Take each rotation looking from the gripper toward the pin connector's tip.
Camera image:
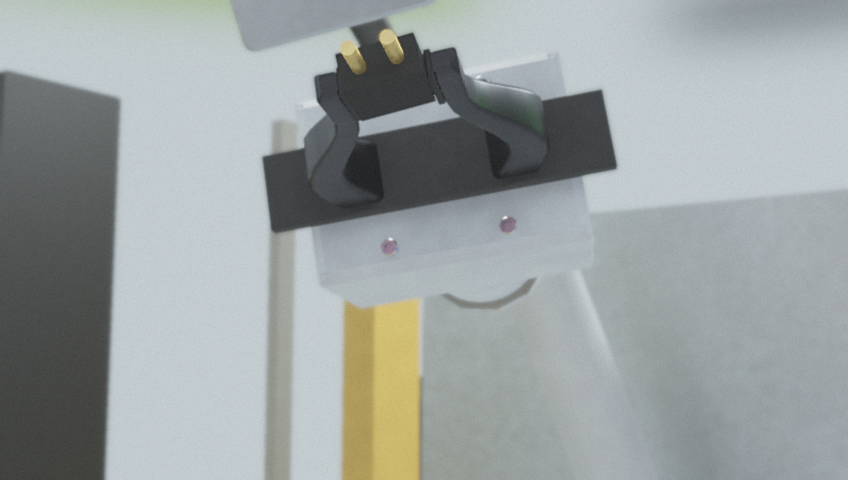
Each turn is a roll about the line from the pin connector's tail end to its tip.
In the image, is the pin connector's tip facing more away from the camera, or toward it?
Toward
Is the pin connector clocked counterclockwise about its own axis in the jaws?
No
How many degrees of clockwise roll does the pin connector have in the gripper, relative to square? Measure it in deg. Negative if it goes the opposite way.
4
